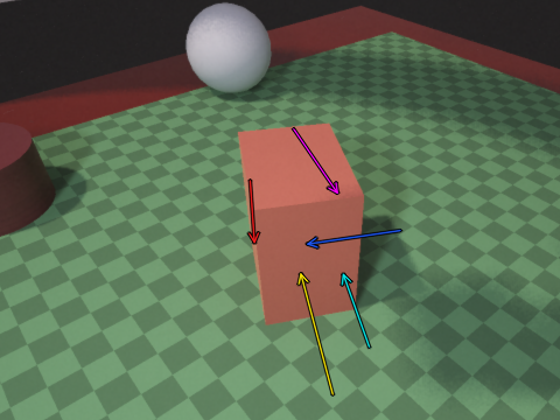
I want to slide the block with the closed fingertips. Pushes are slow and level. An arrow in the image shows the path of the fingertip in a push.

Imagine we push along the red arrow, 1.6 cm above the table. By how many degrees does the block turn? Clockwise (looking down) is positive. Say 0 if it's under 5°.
-27
